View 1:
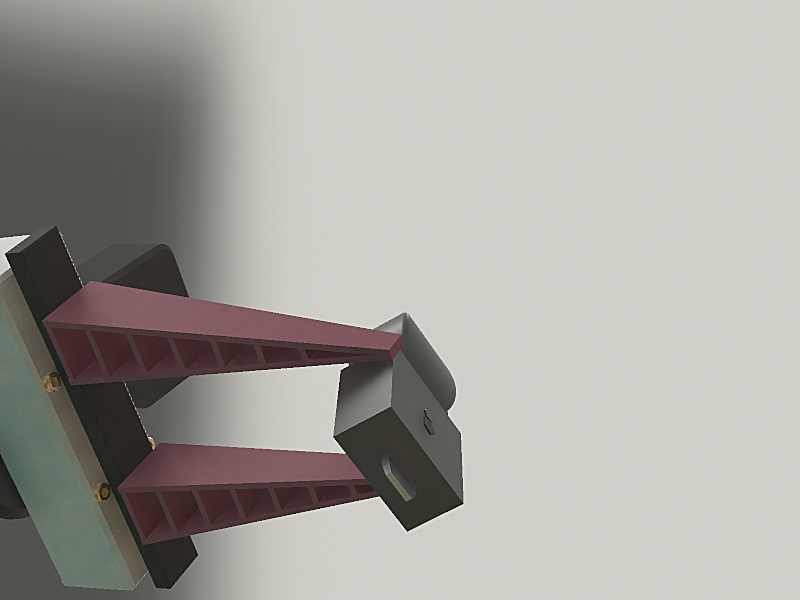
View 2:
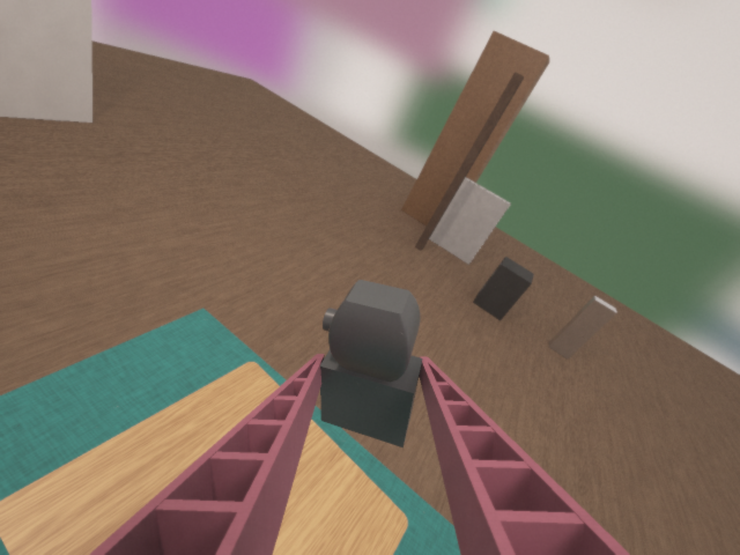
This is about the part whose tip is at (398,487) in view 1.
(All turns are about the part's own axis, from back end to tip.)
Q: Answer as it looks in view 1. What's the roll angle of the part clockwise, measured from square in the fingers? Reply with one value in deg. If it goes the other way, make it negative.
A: -16
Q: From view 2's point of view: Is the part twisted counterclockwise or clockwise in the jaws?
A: Clockwise
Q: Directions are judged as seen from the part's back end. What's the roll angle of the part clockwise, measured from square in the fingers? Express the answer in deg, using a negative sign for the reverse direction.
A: 16
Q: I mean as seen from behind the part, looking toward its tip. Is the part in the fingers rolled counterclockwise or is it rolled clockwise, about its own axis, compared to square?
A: Clockwise
